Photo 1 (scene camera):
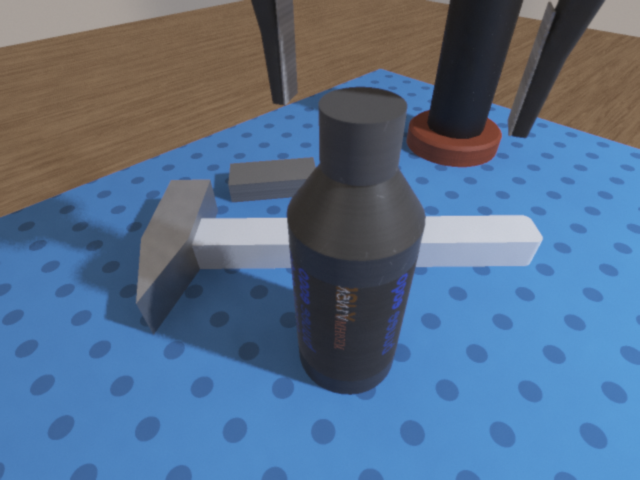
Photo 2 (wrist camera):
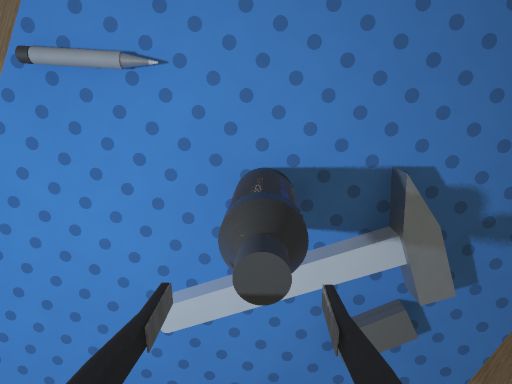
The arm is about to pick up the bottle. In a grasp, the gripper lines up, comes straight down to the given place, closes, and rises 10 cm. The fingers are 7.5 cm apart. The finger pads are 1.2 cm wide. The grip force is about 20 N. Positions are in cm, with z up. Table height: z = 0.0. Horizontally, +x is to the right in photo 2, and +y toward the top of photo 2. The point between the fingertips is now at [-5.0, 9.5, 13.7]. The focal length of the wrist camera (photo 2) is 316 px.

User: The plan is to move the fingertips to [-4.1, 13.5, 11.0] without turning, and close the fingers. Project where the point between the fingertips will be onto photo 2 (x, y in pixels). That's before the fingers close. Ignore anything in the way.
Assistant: [265, 201]

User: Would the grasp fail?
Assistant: Yes

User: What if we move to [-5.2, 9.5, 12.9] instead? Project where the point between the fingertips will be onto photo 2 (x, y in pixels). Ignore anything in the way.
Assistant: [243, 284]

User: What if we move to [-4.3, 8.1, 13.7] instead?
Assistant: [260, 319]

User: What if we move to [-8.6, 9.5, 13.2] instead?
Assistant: [177, 287]

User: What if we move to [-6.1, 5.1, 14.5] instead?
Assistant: [226, 378]
